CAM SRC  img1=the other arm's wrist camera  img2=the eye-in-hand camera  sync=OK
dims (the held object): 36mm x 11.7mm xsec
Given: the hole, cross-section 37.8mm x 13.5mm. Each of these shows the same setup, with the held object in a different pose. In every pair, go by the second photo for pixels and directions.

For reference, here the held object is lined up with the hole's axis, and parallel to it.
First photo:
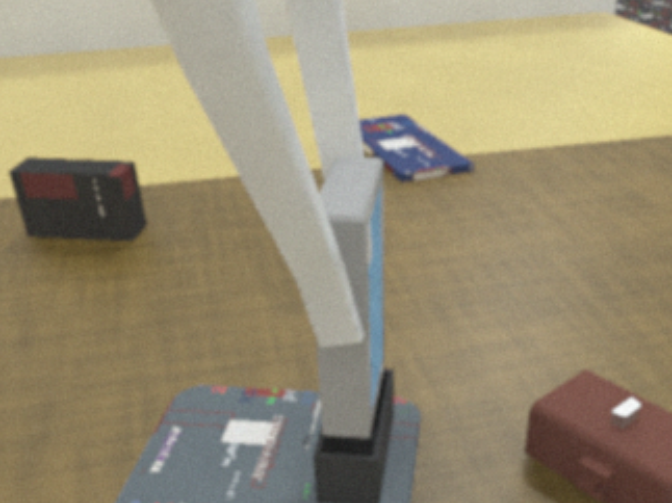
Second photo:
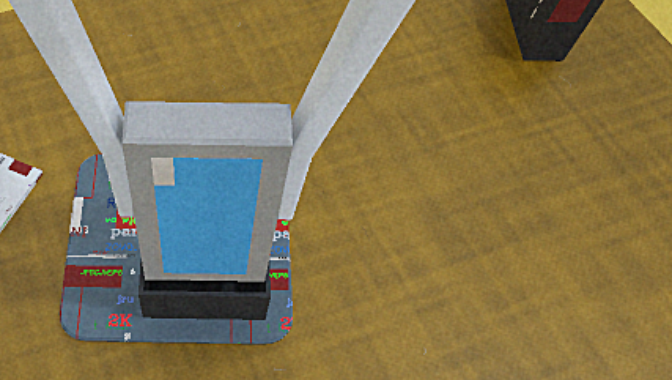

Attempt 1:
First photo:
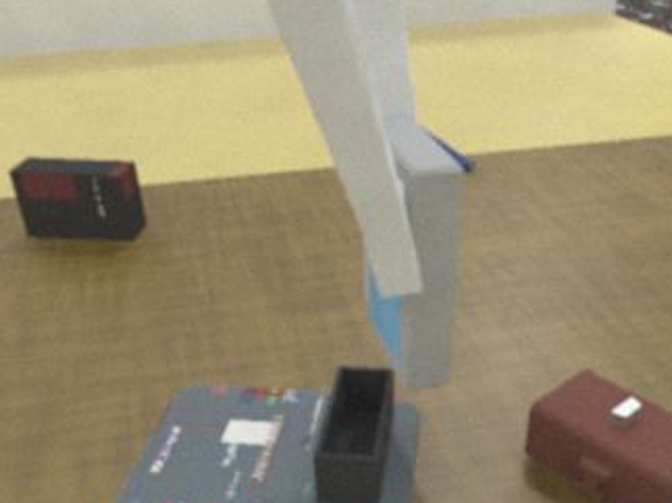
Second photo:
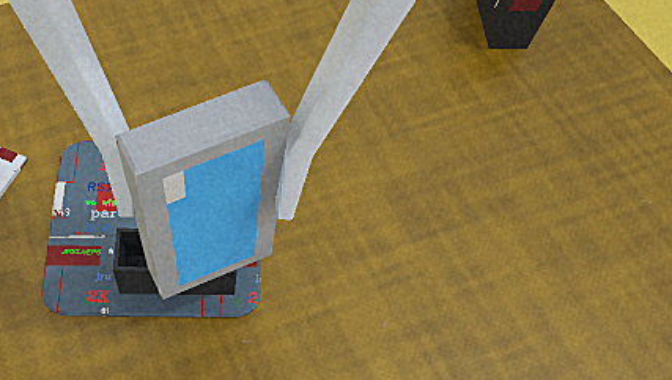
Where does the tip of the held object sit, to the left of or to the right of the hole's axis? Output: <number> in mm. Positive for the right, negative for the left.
11
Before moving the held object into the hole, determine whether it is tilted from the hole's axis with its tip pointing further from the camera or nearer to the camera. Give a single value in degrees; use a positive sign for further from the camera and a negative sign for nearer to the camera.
1
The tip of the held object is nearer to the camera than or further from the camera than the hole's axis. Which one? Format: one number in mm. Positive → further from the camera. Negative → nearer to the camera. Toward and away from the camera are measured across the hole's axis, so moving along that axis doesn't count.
-13
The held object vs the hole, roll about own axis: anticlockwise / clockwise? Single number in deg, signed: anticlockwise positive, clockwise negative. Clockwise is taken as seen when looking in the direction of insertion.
25

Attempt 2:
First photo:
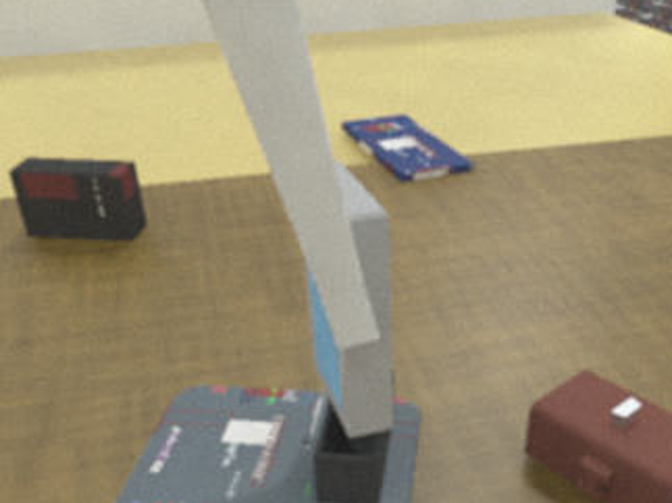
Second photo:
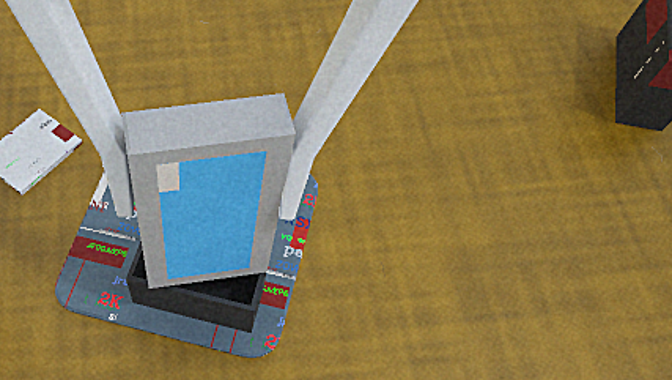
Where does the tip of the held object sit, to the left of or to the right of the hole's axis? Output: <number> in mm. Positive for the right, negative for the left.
3
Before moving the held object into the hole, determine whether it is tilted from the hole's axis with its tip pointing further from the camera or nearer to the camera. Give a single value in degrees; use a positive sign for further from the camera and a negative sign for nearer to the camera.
0
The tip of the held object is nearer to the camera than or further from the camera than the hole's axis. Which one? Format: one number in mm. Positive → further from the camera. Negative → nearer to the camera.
1
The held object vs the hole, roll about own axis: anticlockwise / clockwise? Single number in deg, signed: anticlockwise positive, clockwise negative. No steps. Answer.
25
